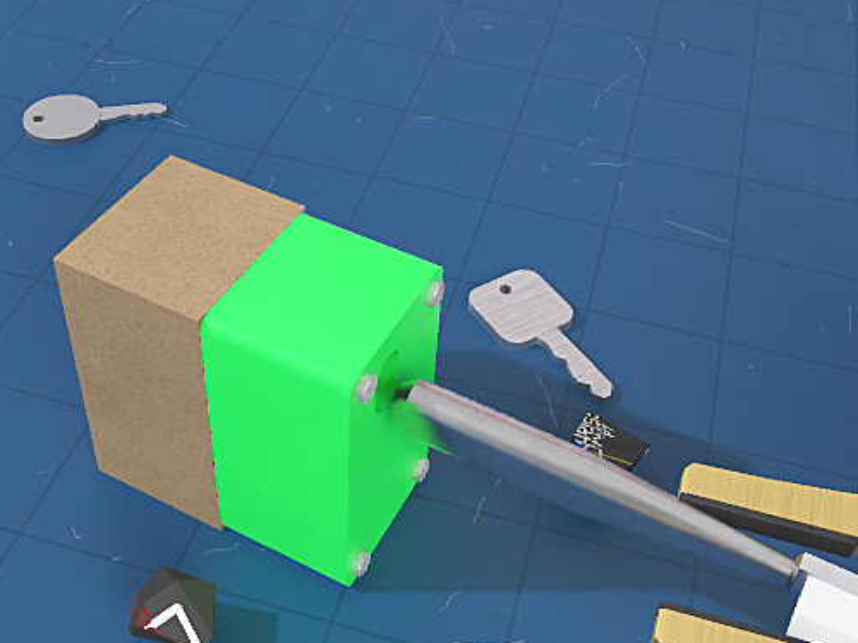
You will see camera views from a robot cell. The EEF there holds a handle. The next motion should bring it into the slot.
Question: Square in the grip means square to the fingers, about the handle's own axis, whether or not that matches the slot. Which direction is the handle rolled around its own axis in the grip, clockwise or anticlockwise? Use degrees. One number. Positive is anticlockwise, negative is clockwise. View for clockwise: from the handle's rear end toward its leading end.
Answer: -12.7
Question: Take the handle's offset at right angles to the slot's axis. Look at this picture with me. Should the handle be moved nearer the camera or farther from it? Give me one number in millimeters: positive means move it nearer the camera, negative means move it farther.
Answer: +3.6 mm
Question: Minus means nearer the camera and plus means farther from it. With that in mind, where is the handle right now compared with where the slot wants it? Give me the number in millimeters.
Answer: +3.6 mm
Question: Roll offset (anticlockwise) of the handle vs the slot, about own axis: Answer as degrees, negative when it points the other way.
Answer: -1.0
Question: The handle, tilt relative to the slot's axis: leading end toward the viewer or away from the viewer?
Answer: Away
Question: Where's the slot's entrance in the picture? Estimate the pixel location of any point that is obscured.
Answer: (387, 381)
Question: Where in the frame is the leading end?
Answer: (398, 400)
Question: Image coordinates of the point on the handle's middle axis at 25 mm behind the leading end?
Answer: (500, 445)
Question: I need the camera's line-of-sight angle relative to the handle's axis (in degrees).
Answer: 71.0
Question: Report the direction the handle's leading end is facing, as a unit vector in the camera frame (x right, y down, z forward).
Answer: [-0.87, -0.33, 0.36]
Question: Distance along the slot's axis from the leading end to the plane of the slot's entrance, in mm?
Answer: 3.0 mm
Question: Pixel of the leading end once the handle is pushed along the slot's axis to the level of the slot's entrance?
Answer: (386, 395)
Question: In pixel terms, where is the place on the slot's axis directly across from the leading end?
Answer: (399, 387)
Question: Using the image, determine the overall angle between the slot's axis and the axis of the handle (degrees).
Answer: 3.0
